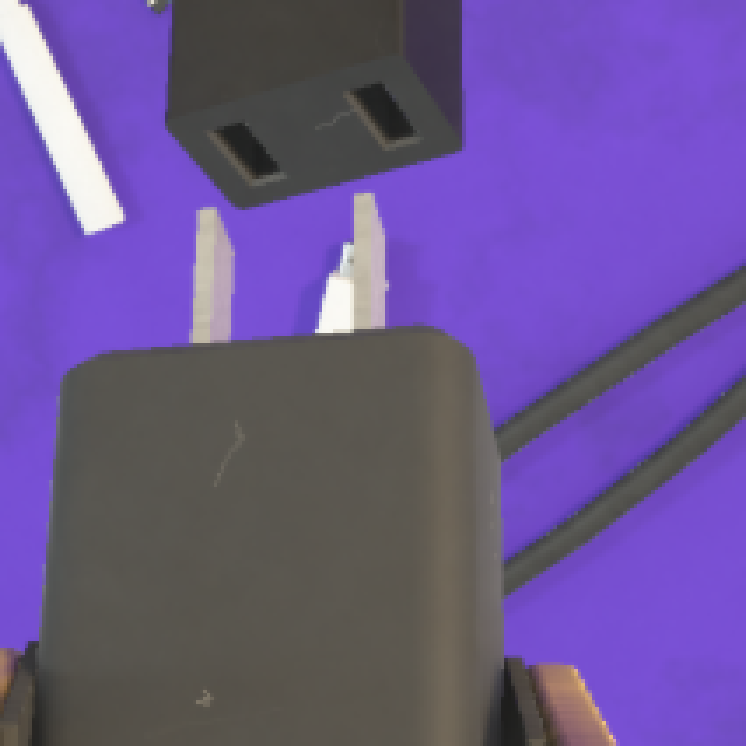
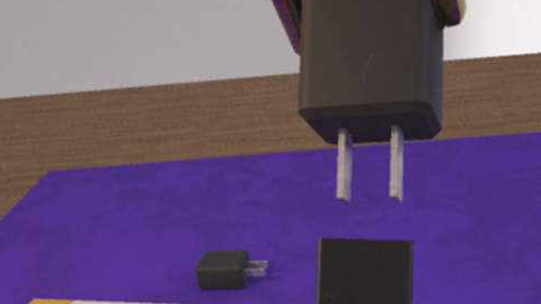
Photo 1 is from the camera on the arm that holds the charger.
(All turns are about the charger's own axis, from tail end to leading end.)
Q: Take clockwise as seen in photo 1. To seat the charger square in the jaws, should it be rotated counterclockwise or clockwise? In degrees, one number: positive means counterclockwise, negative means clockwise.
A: -13
